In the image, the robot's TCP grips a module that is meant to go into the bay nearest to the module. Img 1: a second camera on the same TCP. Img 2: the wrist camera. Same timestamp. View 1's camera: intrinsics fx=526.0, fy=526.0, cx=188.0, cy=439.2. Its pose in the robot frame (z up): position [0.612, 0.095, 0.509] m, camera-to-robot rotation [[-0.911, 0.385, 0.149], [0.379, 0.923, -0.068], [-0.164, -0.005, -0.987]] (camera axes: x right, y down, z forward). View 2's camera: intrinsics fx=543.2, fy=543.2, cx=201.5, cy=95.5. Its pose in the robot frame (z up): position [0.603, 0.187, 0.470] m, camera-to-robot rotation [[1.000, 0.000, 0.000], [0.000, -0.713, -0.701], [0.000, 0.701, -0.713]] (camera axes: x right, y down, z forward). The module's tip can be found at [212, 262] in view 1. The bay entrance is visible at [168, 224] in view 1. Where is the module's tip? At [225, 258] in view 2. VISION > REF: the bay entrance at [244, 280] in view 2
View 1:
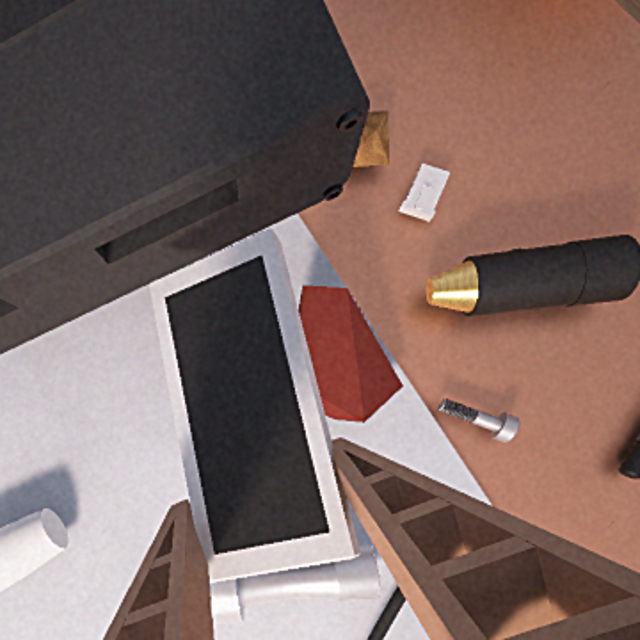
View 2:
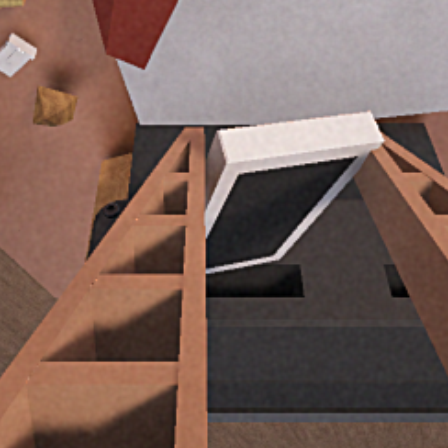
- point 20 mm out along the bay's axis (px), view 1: [202, 307]
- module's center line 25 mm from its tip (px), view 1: [236, 369]
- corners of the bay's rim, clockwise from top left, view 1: [94, 248], [235, 178], [239, 200], [108, 264]
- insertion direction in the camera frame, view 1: [-0.38, -0.92, 0.07]
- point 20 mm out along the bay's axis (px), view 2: [248, 243]
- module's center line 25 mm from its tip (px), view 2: [247, 223]
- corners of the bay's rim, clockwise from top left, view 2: [186, 264], [300, 264], [304, 297], [185, 297]
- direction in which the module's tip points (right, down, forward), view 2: [-0.17, 0.56, 0.81]
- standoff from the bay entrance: 11.8 mm
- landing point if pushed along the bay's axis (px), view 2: [224, 279]
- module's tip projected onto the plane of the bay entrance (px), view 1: [192, 213]

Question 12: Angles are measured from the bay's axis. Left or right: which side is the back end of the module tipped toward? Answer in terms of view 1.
Left

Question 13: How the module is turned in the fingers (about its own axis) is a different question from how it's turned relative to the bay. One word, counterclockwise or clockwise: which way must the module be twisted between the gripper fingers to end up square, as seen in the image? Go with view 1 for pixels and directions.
clockwise

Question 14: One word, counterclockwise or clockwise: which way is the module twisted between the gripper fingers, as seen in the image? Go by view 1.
counterclockwise

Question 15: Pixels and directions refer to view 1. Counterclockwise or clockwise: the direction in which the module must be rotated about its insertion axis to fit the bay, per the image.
clockwise

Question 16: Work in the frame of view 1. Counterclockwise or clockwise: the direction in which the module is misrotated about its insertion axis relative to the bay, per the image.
counterclockwise

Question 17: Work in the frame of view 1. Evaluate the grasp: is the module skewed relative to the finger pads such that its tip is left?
no

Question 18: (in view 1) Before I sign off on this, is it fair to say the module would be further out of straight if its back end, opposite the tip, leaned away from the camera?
No

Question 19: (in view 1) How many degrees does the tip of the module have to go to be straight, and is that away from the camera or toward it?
11°, toward the camera
